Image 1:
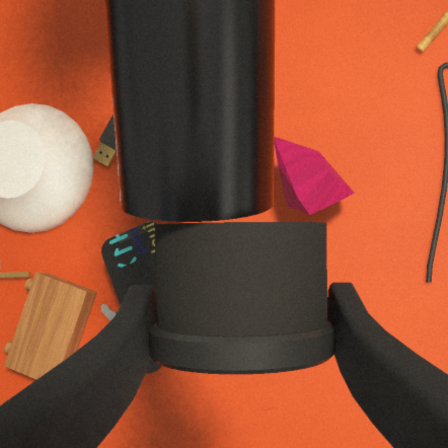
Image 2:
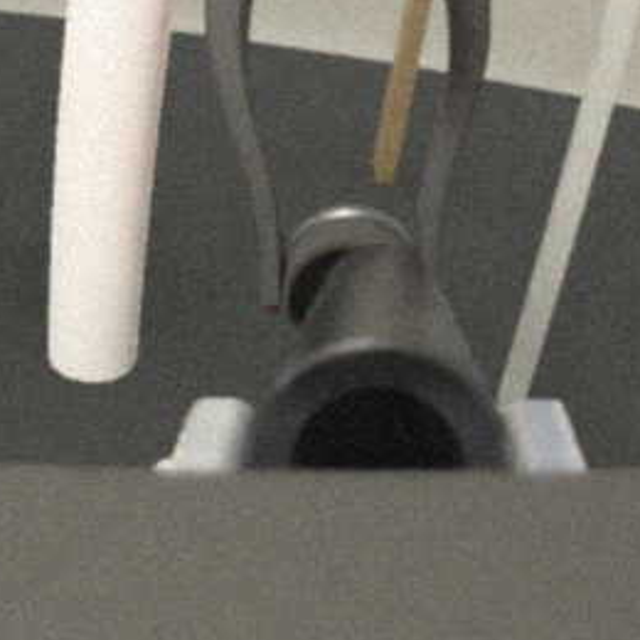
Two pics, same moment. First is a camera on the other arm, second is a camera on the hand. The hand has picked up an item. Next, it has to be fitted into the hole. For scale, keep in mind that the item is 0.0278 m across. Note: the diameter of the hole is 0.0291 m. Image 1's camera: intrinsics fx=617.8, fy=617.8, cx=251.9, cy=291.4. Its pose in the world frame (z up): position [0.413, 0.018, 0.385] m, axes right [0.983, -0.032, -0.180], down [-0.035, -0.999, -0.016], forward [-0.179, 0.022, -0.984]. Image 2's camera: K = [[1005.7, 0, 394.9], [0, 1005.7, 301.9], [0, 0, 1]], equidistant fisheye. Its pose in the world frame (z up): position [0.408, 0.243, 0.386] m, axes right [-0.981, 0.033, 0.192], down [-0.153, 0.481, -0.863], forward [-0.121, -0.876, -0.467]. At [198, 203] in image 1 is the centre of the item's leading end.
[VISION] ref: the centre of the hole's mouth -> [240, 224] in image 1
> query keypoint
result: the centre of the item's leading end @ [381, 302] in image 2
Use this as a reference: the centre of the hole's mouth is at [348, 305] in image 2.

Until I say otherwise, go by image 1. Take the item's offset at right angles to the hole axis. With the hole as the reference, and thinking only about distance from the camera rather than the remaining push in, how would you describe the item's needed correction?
Further from the camera
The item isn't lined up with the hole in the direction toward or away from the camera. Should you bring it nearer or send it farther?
Farther
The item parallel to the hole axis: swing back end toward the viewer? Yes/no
No
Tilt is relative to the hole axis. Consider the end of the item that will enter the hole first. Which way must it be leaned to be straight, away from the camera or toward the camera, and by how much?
Toward the camera, 15.2°
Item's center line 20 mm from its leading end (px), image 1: [194, 89]
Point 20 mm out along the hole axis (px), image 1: [239, 115]
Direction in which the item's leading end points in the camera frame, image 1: [0.00, 0.94, 0.34]
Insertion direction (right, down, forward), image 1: [0.01, 1.00, 0.09]
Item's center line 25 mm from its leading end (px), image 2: [380, 318]
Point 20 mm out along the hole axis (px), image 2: [345, 341]
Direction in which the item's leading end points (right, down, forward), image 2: [-0.01, -0.13, 0.99]
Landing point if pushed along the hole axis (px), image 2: [381, 296]
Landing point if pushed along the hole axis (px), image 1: [198, 224]
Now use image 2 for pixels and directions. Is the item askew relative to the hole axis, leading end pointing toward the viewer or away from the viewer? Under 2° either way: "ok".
Away
